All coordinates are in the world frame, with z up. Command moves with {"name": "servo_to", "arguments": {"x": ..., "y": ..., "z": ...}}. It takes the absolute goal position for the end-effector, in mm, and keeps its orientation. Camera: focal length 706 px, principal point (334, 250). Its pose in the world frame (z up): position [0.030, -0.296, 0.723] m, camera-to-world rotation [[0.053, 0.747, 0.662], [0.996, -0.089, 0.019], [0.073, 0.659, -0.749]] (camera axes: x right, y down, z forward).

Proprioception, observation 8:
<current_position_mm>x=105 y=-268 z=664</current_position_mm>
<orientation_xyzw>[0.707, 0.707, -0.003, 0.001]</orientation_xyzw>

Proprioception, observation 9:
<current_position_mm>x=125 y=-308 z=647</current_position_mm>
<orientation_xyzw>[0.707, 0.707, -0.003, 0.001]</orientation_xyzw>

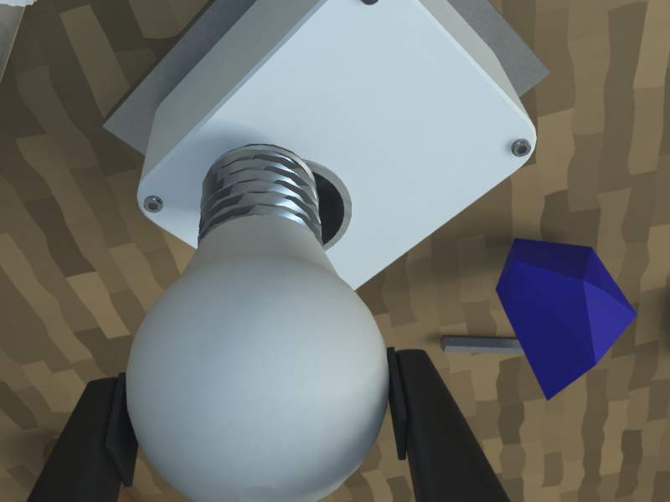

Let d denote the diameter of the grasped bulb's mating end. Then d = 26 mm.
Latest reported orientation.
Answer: [0.707, 0.707, -0.003, 0.001]

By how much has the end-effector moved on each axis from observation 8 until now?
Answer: x=20 y=-40 z=-17

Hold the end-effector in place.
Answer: {"name": "servo_to", "arguments": {"x": 125, "y": -308, "z": 647}}
